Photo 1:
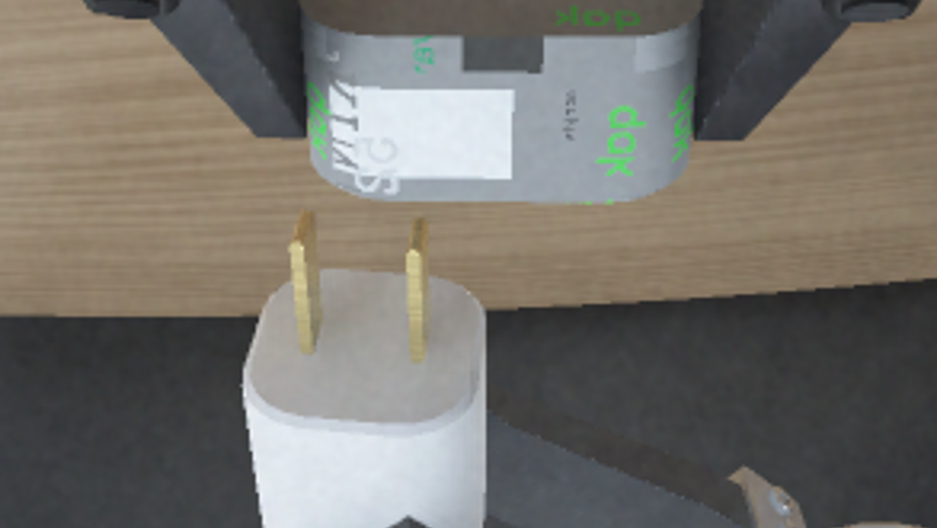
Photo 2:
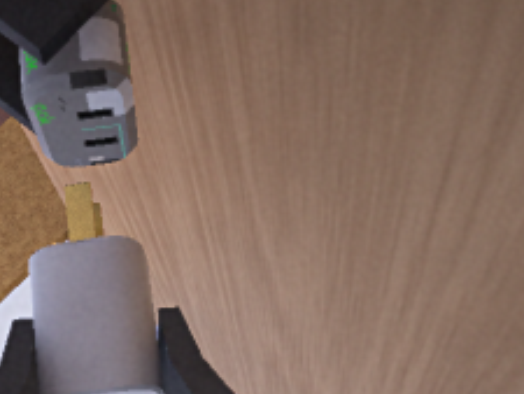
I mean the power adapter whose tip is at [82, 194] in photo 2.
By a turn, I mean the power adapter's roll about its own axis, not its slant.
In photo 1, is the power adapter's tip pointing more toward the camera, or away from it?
toward
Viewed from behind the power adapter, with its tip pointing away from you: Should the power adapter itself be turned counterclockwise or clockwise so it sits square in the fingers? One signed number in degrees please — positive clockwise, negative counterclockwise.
9.8
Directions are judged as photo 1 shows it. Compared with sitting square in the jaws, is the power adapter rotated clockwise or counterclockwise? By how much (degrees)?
clockwise, 9.8 degrees
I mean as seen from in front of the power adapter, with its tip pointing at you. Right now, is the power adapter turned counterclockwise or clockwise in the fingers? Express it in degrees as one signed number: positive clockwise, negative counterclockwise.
9.8
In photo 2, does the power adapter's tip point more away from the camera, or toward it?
away
